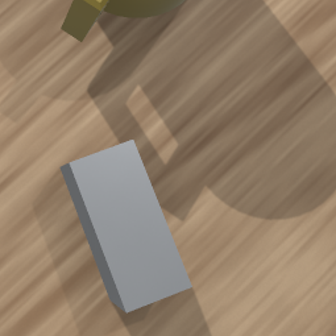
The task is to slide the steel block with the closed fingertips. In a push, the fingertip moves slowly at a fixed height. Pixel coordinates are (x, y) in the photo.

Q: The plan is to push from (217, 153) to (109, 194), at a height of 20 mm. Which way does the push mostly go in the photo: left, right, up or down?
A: left

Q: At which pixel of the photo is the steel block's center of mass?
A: (121, 222)

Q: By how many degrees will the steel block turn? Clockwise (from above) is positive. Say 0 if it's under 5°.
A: -41
